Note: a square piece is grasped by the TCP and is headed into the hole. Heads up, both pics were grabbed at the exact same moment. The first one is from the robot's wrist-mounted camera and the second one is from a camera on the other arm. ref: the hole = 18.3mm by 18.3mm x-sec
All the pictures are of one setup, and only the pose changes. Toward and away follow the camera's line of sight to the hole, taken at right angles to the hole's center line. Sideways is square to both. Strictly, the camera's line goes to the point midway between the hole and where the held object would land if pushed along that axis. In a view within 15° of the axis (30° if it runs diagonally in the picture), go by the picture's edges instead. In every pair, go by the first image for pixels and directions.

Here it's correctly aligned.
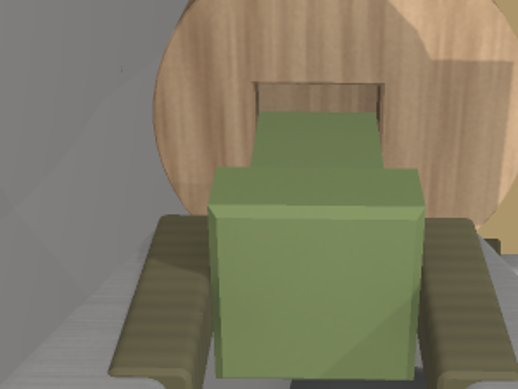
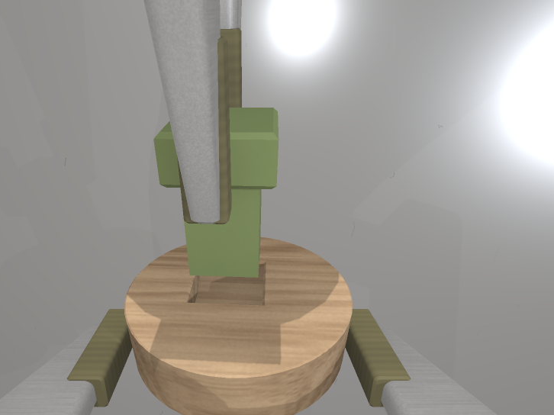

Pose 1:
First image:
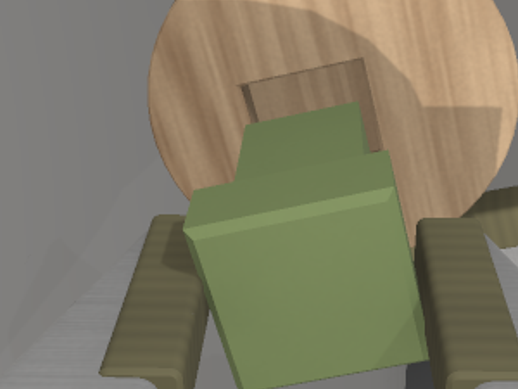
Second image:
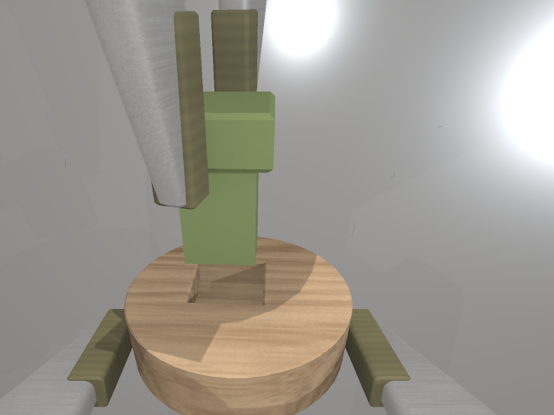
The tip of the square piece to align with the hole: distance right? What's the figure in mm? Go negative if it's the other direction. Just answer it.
0
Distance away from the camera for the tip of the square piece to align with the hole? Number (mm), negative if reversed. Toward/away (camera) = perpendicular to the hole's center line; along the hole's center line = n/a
-1
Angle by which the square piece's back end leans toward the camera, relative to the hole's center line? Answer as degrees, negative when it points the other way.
0.0
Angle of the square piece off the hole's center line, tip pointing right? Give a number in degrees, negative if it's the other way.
0.0
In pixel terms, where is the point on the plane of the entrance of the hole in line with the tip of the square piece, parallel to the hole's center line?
[315, 134]
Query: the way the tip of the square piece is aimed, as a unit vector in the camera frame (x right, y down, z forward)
[0.00, -0.41, 0.91]

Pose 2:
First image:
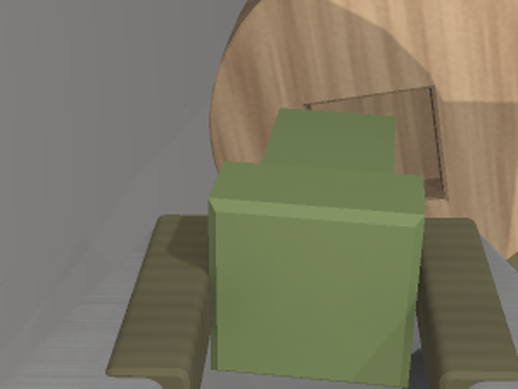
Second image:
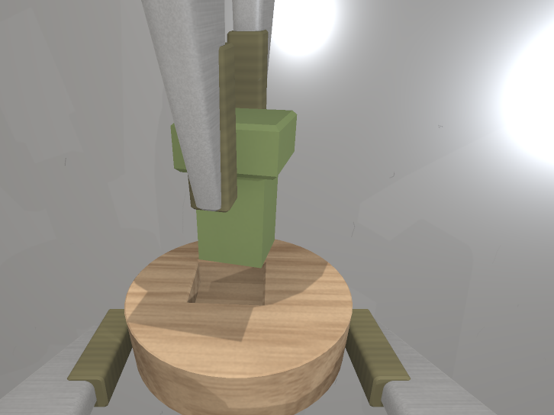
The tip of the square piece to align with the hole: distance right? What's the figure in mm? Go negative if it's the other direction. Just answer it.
6
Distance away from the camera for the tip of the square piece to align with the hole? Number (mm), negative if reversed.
2
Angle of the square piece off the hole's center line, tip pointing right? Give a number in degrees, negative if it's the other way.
4.1
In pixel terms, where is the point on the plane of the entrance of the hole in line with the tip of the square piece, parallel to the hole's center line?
[335, 146]
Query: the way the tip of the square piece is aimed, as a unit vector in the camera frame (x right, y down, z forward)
[0.09, -0.41, 0.91]

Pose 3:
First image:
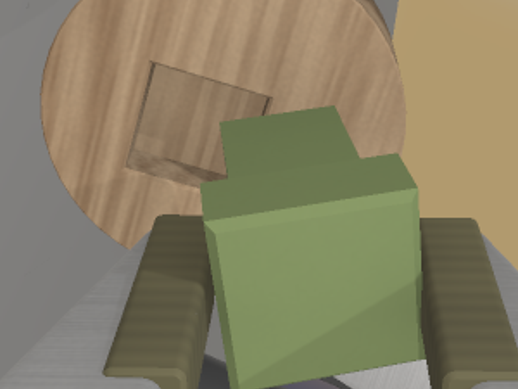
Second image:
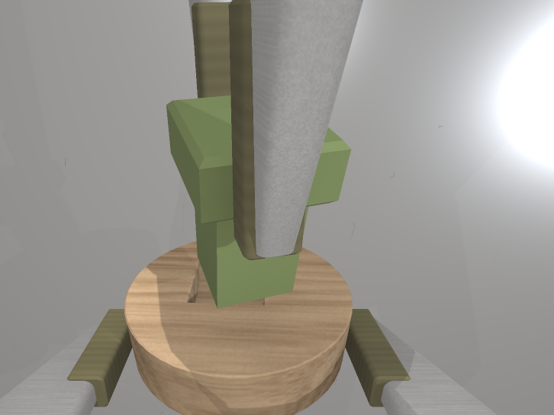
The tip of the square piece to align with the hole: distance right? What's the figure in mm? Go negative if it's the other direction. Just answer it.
-14
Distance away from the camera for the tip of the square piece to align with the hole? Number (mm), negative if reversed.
4
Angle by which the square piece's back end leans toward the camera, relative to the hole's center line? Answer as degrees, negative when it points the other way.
2.5
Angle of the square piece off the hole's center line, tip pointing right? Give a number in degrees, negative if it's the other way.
-9.4
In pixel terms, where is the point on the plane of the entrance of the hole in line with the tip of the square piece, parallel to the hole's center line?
[286, 131]
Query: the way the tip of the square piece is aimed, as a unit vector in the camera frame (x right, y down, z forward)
[-0.17, -0.40, 0.90]

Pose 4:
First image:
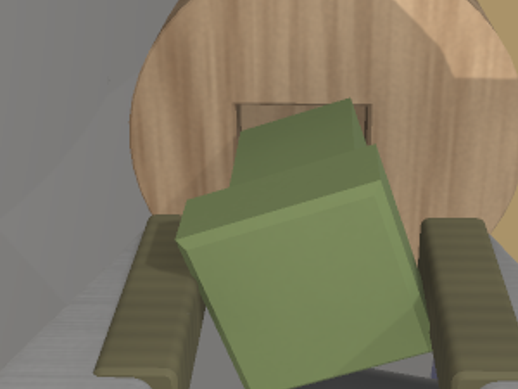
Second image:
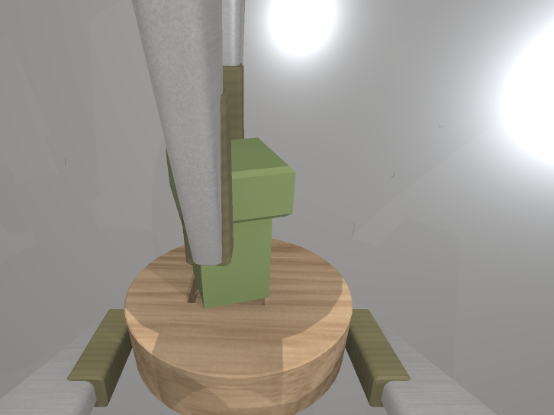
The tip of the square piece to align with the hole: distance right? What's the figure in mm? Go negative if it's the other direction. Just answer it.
-2
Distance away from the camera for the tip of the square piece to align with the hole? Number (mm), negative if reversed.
1
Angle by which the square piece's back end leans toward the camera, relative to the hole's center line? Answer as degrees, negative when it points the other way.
0.0
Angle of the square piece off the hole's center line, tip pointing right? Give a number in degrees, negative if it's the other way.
0.0
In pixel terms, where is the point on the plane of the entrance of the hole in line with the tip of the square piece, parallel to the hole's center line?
[313, 163]
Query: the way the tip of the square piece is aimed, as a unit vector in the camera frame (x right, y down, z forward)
[0.00, -0.41, 0.91]

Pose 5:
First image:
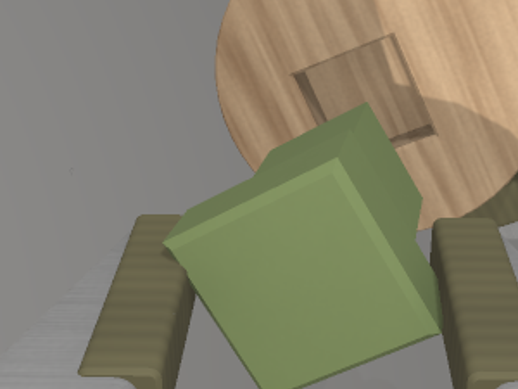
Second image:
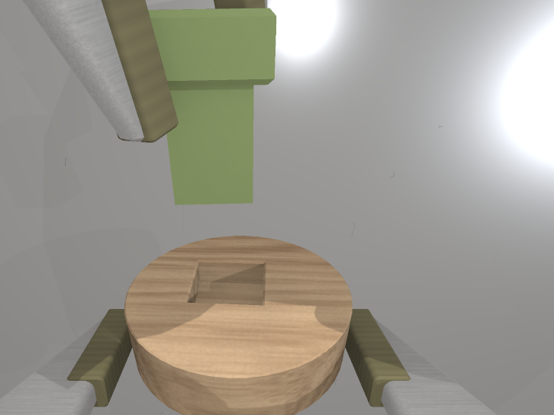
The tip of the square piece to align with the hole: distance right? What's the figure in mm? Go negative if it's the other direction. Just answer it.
-2
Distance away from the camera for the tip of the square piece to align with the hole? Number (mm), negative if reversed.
-2
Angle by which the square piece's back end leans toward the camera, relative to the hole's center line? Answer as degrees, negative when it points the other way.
0.0
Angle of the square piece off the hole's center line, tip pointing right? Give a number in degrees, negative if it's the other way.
0.0
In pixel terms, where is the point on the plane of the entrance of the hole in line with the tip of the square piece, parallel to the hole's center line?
[368, 117]
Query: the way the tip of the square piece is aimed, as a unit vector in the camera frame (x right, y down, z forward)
[0.18, -0.33, 0.92]
